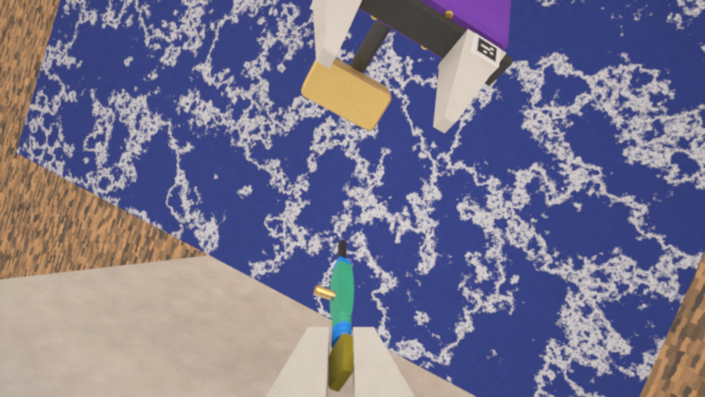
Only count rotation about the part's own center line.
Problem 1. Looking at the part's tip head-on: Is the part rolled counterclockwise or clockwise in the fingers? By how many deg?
25° counterclockwise
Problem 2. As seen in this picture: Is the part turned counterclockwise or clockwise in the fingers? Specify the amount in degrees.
25° clockwise
